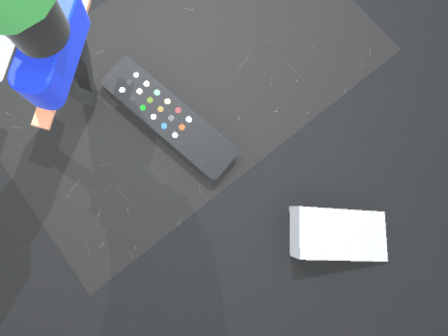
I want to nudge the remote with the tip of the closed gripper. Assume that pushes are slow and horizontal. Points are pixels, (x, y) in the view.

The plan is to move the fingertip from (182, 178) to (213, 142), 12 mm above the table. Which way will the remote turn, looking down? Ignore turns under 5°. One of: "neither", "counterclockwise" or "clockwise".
counterclockwise
